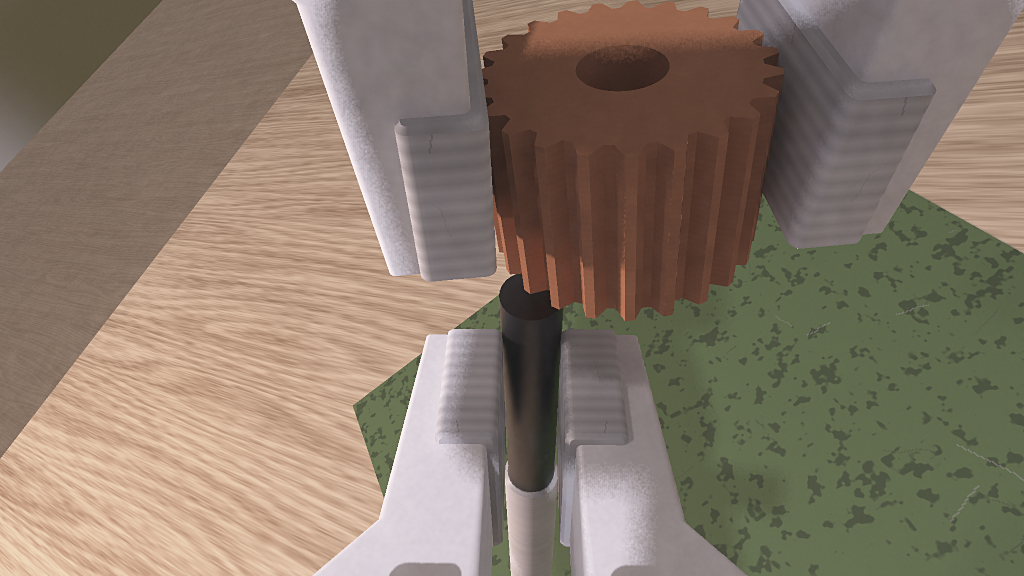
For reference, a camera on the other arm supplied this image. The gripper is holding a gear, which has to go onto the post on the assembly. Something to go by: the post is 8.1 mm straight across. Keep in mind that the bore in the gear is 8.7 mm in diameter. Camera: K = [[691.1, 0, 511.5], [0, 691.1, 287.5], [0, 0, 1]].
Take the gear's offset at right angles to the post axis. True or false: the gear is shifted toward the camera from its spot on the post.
False
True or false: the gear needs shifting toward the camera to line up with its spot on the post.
True
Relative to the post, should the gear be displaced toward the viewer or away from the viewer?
Toward the viewer
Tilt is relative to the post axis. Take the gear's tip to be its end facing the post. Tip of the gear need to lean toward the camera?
No
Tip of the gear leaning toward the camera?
Yes
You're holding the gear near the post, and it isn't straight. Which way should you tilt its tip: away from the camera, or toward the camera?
away
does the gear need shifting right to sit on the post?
no
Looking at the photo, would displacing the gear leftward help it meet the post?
Yes
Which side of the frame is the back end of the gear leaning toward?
Left
